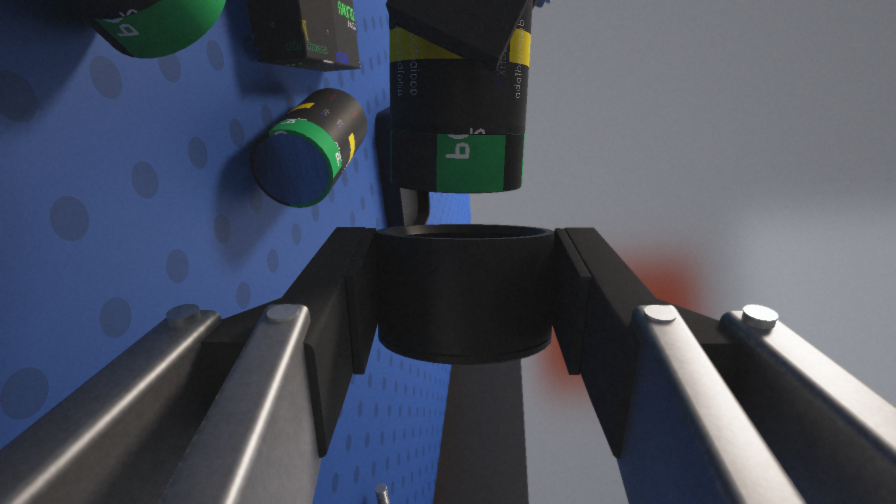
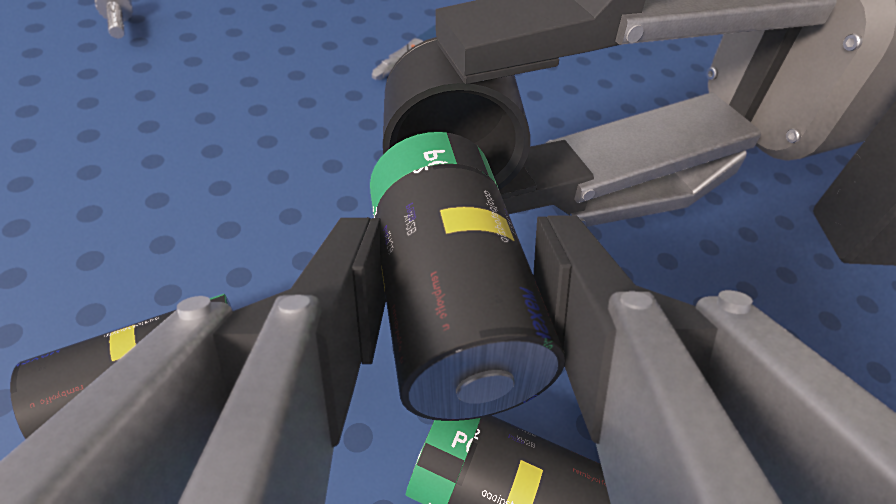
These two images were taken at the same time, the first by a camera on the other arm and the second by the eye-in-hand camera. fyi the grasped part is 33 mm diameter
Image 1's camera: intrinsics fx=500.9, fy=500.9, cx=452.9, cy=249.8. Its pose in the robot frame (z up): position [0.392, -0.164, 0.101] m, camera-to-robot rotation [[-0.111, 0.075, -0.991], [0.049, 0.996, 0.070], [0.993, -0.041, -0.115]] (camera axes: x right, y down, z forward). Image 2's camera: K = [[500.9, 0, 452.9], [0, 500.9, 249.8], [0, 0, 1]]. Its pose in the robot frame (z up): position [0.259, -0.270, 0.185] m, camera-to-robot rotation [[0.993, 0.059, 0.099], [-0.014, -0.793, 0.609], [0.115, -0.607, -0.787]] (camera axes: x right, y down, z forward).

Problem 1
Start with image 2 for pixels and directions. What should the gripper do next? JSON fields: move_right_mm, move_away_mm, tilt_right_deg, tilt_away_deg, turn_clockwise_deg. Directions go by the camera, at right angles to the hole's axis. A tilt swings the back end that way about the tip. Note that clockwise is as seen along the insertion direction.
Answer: {"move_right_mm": 8.1, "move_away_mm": -1.7, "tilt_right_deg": -8, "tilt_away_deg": 1, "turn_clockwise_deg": 0}
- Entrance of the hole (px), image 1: (465, 230)
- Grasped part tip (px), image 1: (456, 184)
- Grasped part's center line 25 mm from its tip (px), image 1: (458, 80)
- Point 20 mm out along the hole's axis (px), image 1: (465, 145)
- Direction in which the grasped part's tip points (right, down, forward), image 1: [-0.02, 0.97, 0.26]
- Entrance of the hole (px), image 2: (457, 149)
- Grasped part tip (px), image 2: (430, 182)
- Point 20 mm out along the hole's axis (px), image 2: (462, 198)
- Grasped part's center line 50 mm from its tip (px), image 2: (471, 336)
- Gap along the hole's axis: 11 mm
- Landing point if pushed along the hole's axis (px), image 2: (429, 156)
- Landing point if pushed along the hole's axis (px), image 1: (456, 227)
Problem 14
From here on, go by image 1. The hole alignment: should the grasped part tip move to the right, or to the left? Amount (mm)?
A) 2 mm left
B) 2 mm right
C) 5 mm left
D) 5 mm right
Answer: B
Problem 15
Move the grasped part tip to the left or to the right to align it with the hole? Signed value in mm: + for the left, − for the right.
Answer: -2
